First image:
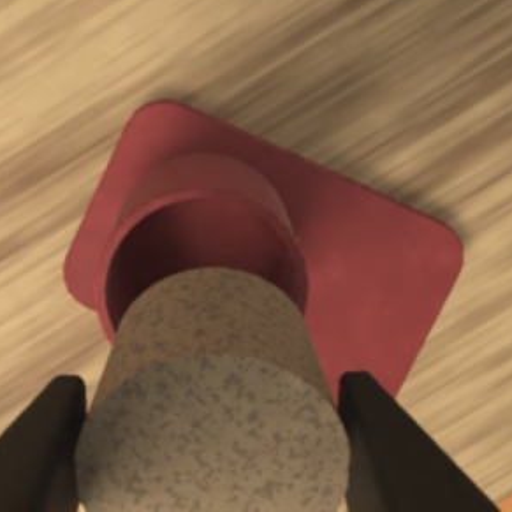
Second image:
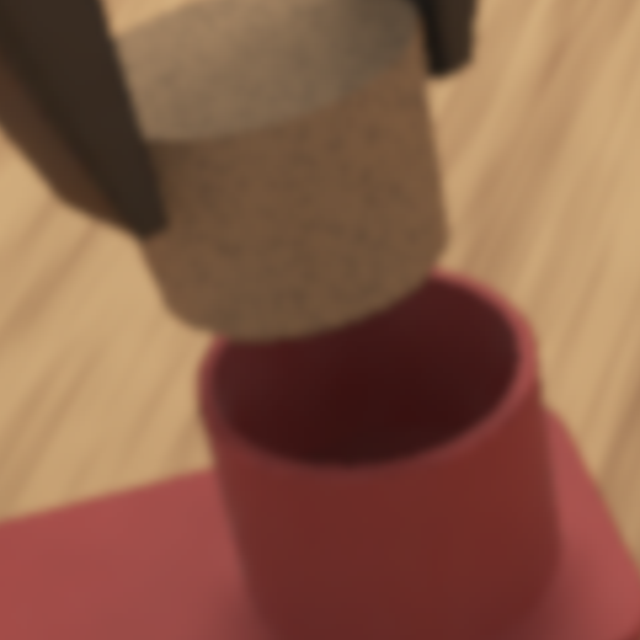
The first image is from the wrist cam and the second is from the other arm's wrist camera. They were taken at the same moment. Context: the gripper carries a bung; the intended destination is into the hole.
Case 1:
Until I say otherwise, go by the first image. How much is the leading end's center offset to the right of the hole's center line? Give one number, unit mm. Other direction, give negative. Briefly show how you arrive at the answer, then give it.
Leading end at [212, 354], hole at [202, 292]
Gap along the axis ≈ 12.0 mm
Pushed straight in, it lands at [212, 319]
Its miss has a component of 9.7 px to the right
Scale that way ≈ 5.81 px/mm
Offset = 9.7 / 5.81 = 1.7 mm
Final answer: 1.7
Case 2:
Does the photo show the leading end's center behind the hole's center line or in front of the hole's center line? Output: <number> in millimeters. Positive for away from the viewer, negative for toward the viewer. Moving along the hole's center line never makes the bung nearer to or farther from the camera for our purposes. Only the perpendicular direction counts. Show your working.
The first image: leading end at [212, 354], hole at [202, 292]
The second image: leading end at [305, 260], hole at [366, 365]
Let g be the gap along the axis, d the offset away from the first image's camera, and s the offset to the right in the first image
s ≈ 1.7 mm
In the first image it looks 9.3 mm out along the axis: 0.4 g + 0.92 d - 0.02 s = 9.3
In the second image it looks 11.5 mm out along the axis: 0.79 g + 0.51 d - 0.33 s = 11.5
Solving: g = 12.1 mm, d = 4.9 mm
Final answer: 4.9
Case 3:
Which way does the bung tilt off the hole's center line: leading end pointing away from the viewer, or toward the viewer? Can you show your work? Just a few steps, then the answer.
Leading end at [212, 354]
20 mm back along its center line: [213, 456]
If it were straight, that would be at [214, 433]
The difference has a component of 24.9 px away from the viewer
At about 7.29 px/mm, that's 24.9 / 7.29 = 3.4 mm
Its back end leans asin(3.4 / 20) = 10° that way, so its leading end points toward the viewer
Final answer: Toward
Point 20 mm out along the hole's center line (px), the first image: [201, 349]
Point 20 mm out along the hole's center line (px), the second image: [335, 206]
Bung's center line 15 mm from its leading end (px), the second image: [264, 125]
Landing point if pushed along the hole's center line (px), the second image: [325, 352]
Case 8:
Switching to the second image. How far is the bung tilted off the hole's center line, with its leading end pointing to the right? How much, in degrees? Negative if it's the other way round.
5
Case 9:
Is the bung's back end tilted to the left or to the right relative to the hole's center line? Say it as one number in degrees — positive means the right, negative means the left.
-5
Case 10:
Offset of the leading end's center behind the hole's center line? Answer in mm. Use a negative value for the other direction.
3.3
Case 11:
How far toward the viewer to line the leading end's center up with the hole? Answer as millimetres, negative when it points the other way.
3.3
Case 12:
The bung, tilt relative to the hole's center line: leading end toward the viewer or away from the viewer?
Toward
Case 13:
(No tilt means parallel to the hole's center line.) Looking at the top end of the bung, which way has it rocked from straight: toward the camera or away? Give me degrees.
Away from the camera, 9°
